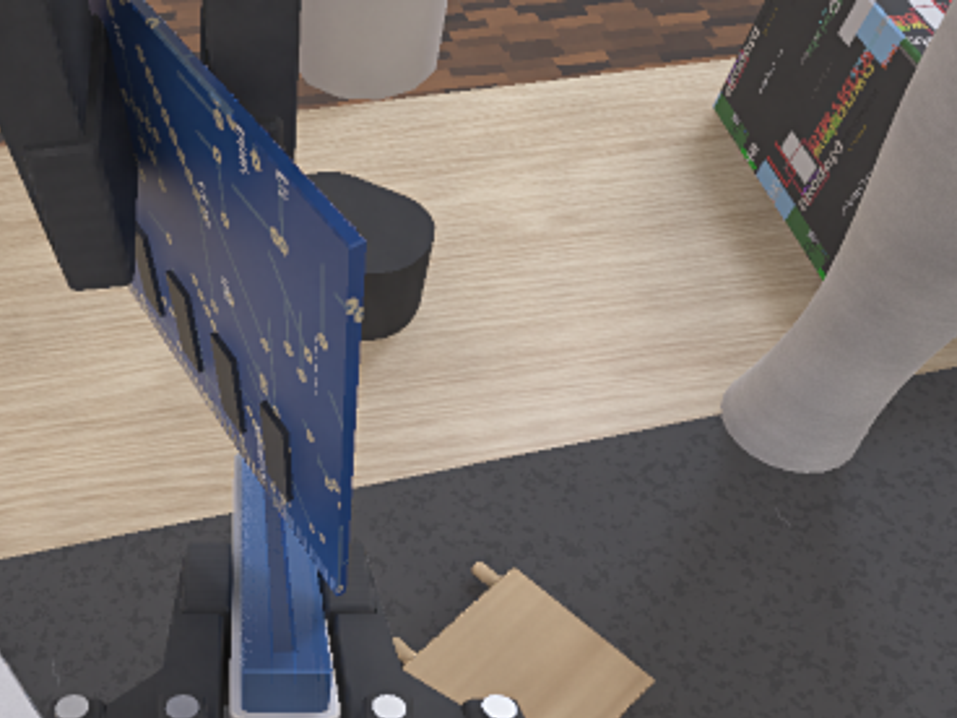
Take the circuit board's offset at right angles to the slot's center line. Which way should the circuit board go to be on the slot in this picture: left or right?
right

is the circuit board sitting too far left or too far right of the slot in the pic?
too far left

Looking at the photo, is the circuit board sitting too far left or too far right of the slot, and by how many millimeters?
Too far left, 10 mm

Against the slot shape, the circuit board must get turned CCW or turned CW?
CW

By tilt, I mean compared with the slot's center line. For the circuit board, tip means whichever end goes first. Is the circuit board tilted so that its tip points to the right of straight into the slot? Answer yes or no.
yes

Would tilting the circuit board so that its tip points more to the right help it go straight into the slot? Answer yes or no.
no

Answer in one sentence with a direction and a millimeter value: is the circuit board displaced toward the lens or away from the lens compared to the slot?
It is displaced 2 mm away from the lens.

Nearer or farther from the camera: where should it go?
nearer

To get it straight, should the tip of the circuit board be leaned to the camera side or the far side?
Lean it 30° to the camera side.

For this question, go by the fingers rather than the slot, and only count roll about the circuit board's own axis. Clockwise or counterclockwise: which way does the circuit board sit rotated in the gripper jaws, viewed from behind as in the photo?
Counterclockwise

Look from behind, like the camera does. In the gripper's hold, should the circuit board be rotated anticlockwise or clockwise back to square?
It should be rotated clockwise by 26 degrees.

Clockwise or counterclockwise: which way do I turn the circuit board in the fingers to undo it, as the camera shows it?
clockwise
